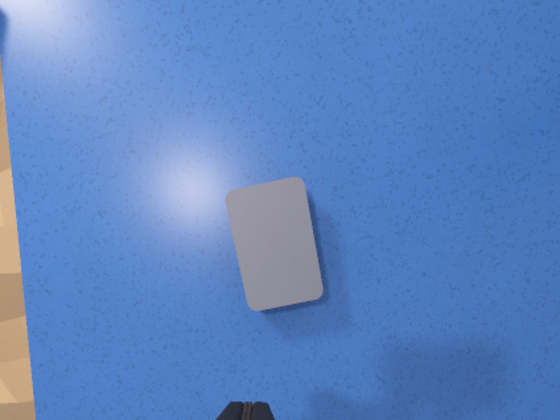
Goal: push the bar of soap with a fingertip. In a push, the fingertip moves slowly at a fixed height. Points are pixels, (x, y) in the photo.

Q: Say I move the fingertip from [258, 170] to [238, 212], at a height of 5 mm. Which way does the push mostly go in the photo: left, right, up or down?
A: down

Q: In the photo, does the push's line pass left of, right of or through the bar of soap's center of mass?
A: Left of it

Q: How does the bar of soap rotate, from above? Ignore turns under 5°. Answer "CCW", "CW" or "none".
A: CCW
